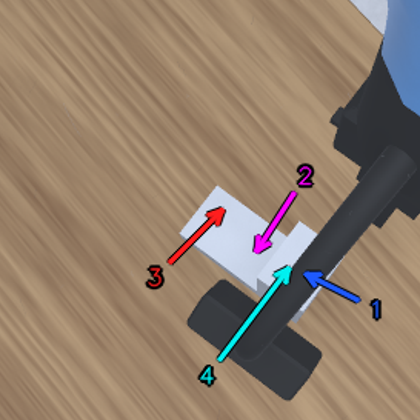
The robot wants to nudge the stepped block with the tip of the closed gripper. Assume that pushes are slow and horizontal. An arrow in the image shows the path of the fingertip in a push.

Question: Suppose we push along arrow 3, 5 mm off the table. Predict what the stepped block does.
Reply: It slides, and turns clockwise by about 35° (seen from above).
